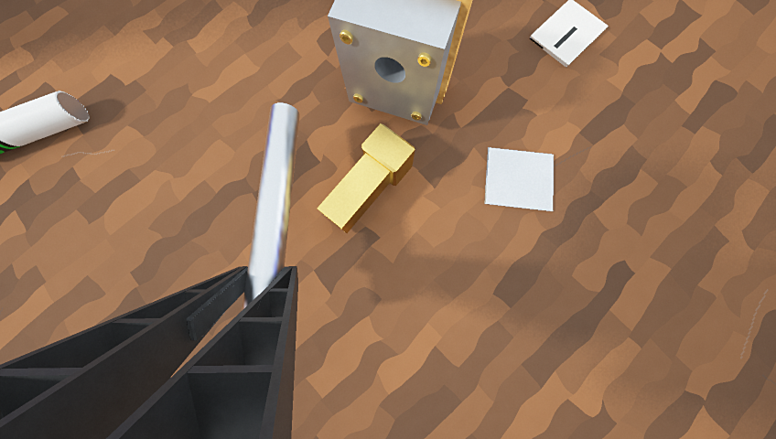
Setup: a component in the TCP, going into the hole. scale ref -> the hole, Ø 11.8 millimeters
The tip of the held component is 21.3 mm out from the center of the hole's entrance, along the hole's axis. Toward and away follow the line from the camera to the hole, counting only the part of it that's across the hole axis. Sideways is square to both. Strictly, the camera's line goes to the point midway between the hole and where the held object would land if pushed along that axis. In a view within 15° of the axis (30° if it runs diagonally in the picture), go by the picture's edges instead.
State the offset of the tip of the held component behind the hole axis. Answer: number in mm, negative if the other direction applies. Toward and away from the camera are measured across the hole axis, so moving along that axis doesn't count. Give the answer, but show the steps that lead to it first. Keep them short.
Leading end at (285, 112), hole at (390, 70)
Gap along the axis ≈ 21.3 mm
Pushed straight in, it lands at (305, 68)
Its miss has a component of 42.8 px away from the viewer
Scale that way ≈ 1.55 px/mm
Offset = 42.8 / 1.55 = 27.6 mm
Answer: 27.6

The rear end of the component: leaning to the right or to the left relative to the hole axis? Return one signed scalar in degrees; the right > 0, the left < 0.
15

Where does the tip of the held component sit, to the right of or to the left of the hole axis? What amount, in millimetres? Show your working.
Leading end at (285, 112), hole at (390, 70)
Gap along the axis ≈ 21.3 mm
Pushed straight in, it lands at (305, 68)
Its miss has a component of 79.0 px to the left
Scale that way ≈ 2.78 px/mm
Offset = 79.0 / 2.78 = 28.4 mm
Answer: left, 28.4 mm

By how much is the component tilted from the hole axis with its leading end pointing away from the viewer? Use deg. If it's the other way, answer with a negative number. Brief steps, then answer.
If it were straight, the component would be seen about 68° from end-on
It's seen about 53° from end-on
Its rear end leans 68 - 53 = 15° toward the viewer, so its leading end points away from the viewer
Answer: 15

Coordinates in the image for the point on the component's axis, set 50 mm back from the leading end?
(270, 232)

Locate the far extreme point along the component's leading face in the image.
(284, 121)

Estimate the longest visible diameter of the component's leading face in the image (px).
30 px

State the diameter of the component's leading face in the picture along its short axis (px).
17 px

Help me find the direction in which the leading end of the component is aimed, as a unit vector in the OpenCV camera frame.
[-0.01, -0.96, 0.30]

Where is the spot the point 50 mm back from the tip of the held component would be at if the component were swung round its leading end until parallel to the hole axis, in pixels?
(232, 228)

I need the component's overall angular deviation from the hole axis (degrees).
21°
